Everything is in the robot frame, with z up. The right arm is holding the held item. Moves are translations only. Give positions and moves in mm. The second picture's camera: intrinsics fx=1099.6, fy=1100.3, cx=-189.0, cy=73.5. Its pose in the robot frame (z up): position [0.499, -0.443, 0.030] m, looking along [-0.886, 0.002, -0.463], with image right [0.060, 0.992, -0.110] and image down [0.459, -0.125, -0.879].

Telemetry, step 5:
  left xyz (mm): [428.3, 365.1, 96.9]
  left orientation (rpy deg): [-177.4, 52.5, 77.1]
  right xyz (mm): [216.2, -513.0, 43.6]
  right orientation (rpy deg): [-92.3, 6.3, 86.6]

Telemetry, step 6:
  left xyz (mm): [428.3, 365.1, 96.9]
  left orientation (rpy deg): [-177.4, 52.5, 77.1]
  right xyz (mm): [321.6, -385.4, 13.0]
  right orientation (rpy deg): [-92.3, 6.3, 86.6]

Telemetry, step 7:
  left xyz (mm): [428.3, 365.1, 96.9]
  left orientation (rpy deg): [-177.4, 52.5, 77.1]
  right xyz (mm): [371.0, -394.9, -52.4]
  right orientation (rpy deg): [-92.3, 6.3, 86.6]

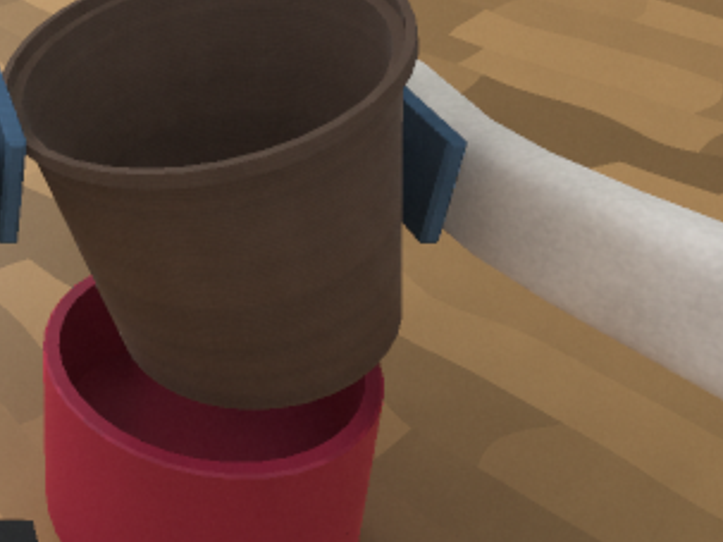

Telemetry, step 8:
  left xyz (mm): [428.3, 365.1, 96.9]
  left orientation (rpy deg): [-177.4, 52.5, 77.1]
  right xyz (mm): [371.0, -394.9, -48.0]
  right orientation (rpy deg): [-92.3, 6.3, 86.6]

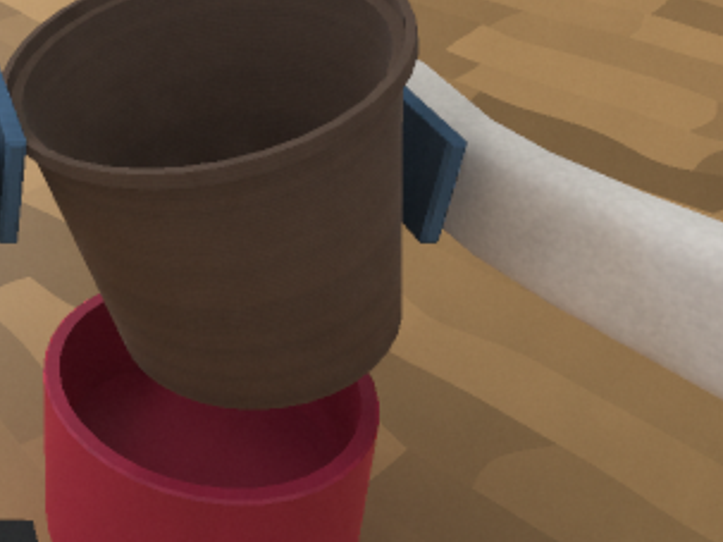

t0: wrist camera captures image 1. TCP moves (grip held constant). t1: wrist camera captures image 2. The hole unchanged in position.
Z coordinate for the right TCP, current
-48.0
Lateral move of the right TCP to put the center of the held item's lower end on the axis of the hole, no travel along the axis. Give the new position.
[372.8, -401.8, -48.0]
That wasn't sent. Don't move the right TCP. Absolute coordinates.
[371.0, -394.9, -48.0]
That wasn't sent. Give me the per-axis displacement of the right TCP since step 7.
[0.0, 0.0, 4.4]
